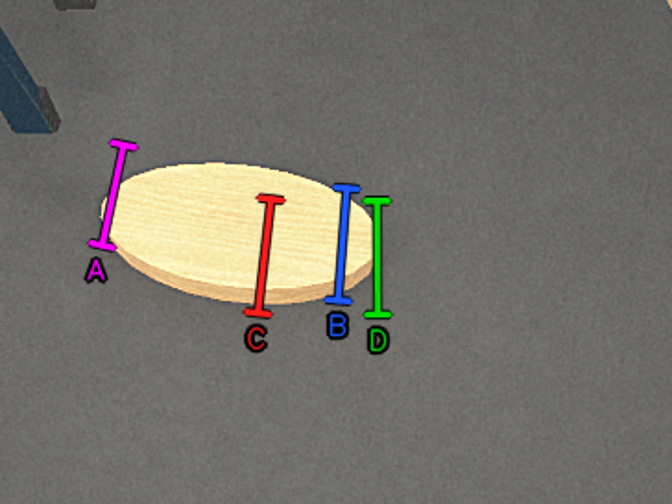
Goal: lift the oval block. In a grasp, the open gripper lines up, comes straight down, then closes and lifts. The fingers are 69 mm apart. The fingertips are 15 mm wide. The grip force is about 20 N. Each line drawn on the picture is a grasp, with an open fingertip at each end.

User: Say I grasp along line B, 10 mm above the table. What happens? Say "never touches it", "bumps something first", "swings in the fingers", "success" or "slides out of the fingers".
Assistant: success
